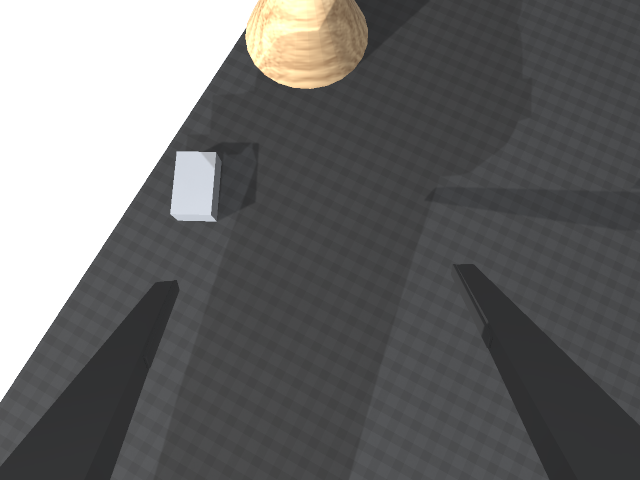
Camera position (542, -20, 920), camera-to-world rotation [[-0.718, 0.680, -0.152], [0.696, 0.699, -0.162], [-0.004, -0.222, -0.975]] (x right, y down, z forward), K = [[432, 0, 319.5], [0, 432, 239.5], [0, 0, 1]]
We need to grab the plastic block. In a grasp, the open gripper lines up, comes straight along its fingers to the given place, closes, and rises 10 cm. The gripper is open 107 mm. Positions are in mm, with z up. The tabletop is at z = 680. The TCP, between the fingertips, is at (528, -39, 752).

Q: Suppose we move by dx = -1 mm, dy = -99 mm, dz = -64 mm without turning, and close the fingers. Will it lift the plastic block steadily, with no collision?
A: Yes

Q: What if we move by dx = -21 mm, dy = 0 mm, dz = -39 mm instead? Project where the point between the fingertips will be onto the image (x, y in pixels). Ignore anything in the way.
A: (347, 258)

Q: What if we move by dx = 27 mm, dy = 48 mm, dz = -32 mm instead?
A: (348, 409)

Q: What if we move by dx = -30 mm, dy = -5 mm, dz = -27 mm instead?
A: (355, 233)

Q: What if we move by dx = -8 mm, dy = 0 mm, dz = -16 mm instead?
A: (329, 269)

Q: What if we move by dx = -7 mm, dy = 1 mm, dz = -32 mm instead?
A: (329, 277)

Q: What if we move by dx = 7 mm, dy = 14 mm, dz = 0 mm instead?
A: (326, 315)

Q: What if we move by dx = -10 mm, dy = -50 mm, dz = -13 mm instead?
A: (253, 184)
